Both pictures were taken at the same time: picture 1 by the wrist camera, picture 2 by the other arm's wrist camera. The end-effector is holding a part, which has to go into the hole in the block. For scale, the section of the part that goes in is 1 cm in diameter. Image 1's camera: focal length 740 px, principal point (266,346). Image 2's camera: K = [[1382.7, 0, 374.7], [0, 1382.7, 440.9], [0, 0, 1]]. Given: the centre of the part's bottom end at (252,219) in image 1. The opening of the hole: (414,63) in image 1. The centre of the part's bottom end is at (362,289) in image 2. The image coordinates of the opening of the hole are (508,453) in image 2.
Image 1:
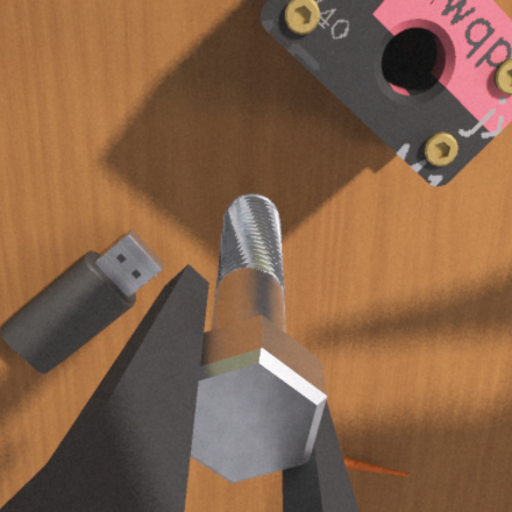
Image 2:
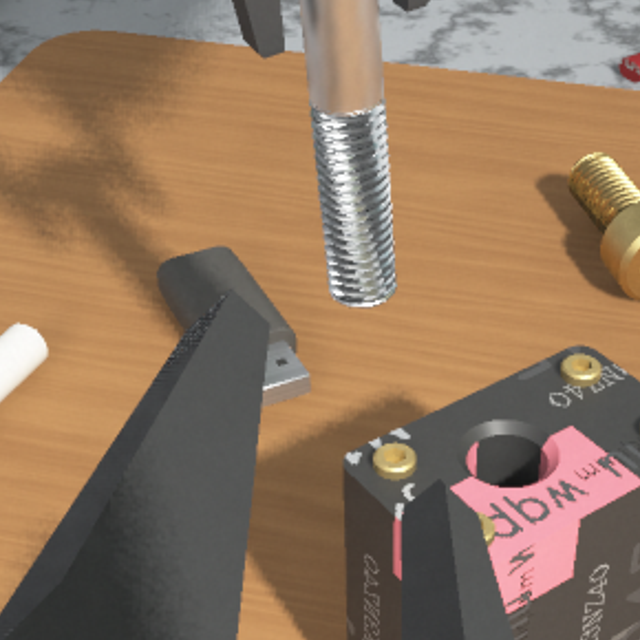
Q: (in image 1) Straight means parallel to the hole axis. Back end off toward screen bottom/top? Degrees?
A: Toward screen bottom, 3°
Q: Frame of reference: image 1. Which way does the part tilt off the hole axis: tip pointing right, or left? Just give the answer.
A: left
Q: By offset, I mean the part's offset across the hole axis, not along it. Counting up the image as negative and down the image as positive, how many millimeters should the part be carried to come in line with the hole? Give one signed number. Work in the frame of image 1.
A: -25.5 mm
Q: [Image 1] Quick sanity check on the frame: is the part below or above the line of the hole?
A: Below
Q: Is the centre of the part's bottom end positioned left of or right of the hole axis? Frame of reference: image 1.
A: left
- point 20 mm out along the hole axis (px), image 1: (434,81)
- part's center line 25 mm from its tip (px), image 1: (250,281)
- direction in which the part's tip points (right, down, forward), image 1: [-0.01, -0.51, 0.86]
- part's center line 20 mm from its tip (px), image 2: (352,168)
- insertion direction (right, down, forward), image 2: [0.00, 0.76, 0.66]
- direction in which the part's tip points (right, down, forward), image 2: [0.06, 0.73, 0.68]
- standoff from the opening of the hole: 3.6 mm
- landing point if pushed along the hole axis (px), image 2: (362,309)
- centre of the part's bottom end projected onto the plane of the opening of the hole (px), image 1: (253,213)
